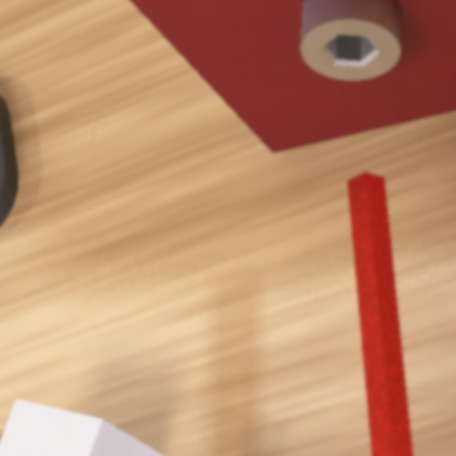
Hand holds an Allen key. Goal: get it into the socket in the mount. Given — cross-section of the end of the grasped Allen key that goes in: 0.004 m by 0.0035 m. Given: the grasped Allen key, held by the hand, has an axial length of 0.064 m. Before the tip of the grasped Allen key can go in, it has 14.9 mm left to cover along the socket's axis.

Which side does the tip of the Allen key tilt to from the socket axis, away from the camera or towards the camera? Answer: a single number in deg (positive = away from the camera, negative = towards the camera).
9
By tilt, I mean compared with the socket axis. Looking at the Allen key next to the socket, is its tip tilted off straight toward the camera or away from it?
Its tip is tilted off away from the camera.
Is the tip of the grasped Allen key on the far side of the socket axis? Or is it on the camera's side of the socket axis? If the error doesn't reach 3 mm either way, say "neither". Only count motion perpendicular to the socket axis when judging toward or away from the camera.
neither
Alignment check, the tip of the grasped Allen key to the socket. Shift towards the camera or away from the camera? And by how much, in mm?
away, 1 mm
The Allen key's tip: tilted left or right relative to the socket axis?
left
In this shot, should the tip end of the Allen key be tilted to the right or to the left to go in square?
It should be tilted to the right.
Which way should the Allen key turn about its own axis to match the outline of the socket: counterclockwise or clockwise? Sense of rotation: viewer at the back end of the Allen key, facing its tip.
counterclockwise
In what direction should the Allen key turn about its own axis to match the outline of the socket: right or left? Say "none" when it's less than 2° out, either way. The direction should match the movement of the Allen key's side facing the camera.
left
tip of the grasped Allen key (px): (366, 183)
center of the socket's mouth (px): (350, 50)
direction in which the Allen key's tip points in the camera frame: [-0.06, -0.91, 0.41]
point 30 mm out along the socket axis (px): (338, 338)
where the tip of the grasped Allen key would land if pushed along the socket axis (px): (371, 44)
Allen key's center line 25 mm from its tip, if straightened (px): (356, 438)
